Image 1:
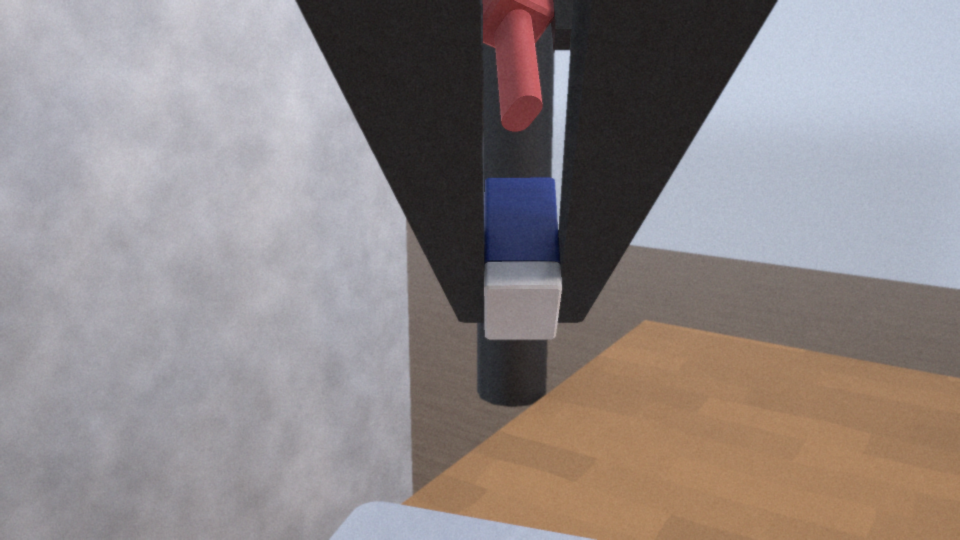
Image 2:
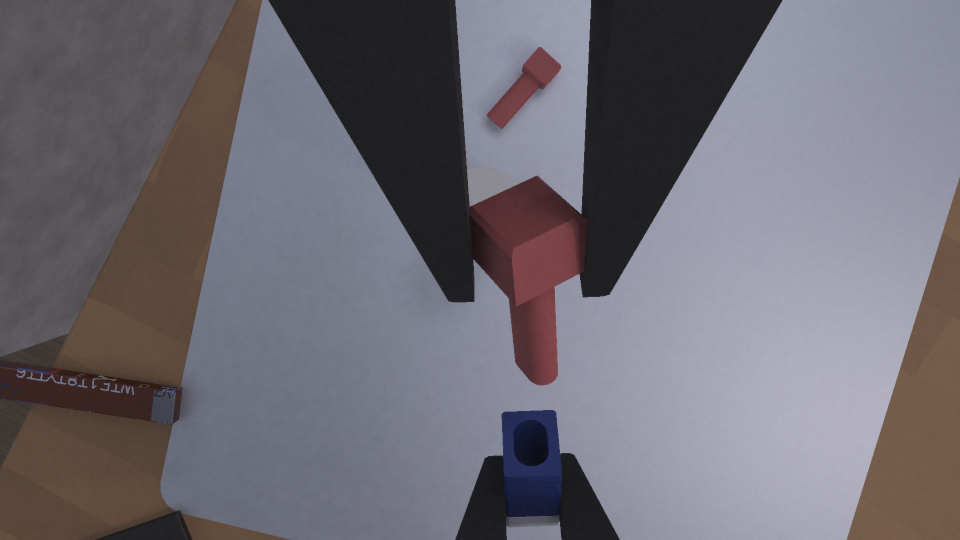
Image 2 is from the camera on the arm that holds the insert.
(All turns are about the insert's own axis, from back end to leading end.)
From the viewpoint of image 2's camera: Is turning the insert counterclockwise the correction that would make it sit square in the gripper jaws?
No
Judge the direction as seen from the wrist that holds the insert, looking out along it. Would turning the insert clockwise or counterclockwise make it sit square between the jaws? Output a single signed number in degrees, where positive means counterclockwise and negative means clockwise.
-30
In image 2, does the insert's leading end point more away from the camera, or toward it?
Away
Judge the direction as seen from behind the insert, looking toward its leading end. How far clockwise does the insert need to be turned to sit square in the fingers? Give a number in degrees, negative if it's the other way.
30
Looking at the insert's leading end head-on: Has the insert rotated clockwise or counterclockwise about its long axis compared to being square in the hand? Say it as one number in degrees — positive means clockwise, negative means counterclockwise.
30
